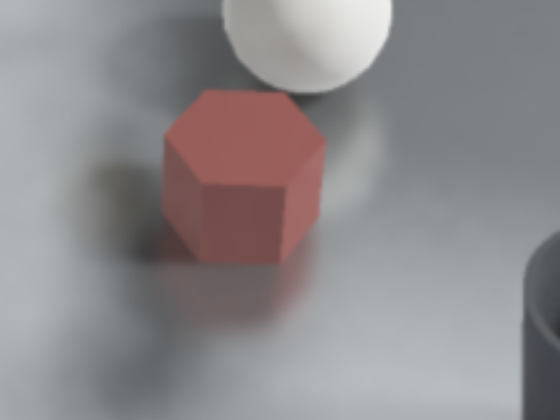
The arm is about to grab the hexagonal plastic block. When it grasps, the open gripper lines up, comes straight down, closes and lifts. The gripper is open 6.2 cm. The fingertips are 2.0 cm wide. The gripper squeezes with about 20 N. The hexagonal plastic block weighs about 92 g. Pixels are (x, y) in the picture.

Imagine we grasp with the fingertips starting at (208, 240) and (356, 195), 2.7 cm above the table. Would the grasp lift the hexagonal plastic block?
No.
